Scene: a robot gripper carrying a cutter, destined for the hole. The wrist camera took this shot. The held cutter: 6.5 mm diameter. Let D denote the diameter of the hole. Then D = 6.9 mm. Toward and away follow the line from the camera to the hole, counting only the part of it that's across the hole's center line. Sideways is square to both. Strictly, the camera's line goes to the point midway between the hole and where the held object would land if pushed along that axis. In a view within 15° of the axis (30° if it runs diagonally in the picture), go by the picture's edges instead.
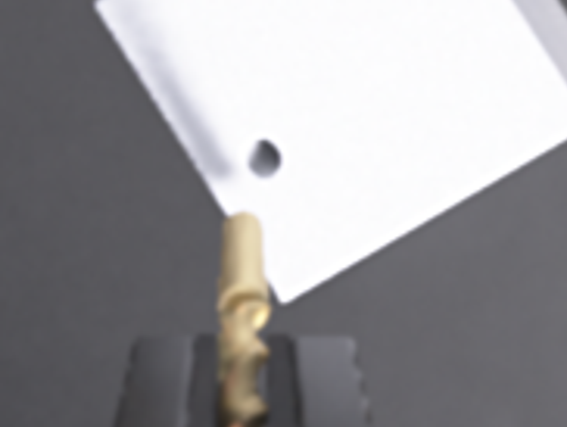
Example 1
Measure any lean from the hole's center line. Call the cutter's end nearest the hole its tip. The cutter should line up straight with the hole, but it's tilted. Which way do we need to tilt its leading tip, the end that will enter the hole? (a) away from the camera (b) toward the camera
b
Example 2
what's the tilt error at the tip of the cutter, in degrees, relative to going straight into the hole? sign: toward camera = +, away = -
-20.3°
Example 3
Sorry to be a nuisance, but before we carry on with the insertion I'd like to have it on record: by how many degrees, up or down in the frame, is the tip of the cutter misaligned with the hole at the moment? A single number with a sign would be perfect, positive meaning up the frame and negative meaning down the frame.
+12.5°
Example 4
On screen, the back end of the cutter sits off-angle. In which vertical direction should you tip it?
Up
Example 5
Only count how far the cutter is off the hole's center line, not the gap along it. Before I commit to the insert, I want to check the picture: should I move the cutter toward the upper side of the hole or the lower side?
Move it toward the upper side in the picture.
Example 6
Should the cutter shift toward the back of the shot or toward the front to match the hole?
Toward the front
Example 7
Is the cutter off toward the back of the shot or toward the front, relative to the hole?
Toward the back
